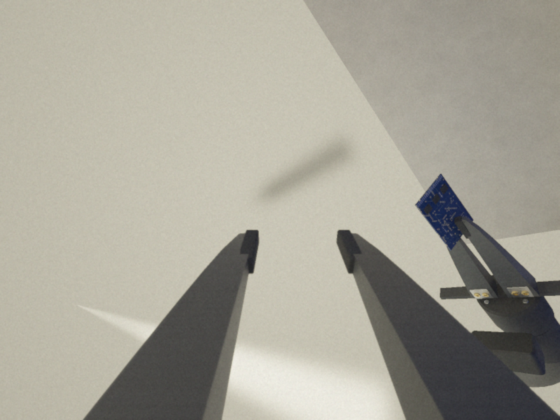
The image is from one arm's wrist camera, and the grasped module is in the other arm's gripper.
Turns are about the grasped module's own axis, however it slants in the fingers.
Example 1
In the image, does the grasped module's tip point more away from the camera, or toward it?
toward
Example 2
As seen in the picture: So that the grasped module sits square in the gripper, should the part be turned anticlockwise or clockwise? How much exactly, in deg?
30.1 deg anticlockwise
